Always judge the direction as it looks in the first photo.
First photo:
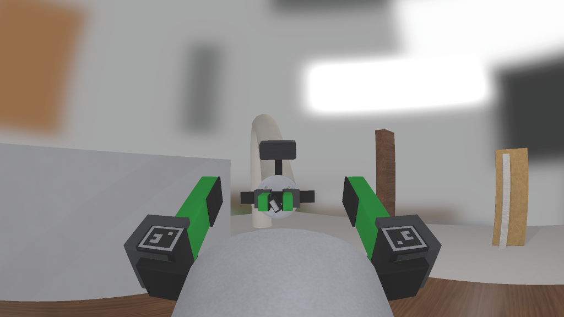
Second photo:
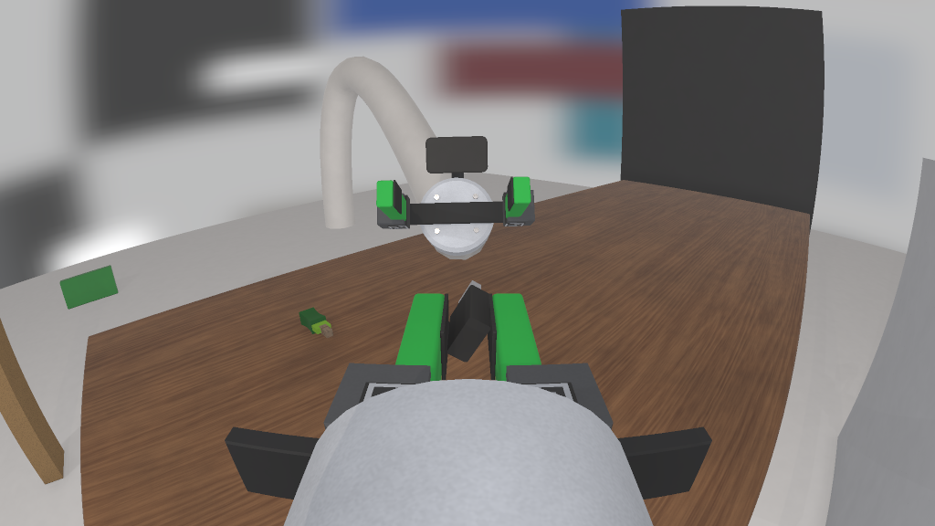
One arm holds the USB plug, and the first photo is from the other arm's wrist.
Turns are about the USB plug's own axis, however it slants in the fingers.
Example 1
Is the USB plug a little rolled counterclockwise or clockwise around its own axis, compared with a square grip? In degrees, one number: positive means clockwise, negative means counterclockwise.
-30
